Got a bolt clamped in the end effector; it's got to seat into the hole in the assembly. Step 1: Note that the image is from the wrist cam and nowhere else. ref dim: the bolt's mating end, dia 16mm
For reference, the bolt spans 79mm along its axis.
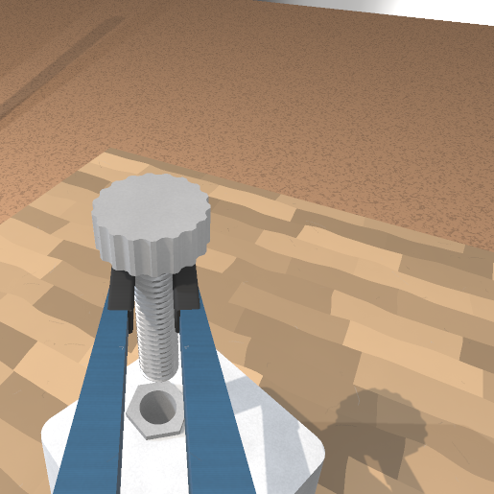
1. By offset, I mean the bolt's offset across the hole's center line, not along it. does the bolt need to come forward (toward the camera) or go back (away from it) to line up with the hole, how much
back, 6 mm
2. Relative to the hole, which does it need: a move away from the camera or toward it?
away
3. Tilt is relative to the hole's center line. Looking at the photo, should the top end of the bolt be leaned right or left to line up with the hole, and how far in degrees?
Right, 2°
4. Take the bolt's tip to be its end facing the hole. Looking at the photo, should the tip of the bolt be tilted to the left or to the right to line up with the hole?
To the left.
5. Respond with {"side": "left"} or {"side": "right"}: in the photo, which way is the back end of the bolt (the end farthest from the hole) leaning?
{"side": "left"}
